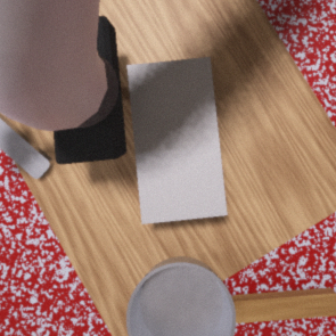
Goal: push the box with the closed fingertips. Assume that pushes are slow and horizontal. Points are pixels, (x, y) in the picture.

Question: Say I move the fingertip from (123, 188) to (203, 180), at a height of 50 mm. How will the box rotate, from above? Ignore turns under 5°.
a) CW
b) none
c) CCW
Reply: c
